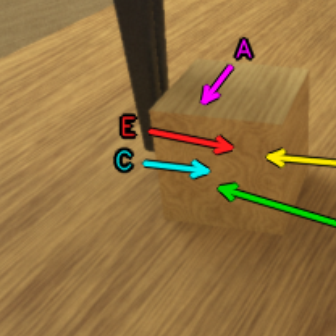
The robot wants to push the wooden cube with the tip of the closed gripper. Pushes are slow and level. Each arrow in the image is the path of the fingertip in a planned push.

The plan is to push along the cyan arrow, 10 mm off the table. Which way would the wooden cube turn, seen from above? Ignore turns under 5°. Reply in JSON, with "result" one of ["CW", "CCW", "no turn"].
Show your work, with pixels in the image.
The push goes from (145, 163) to (206, 170).
In the image, it goes mostly right.
The center of mass is at (238, 143). Projected to the push's height, it's at (239, 174).
The push's line passes through the center of mass.
Pushing right, through the center of mass, slides it with almost no turn.
Answer: {"result": "no turn"}
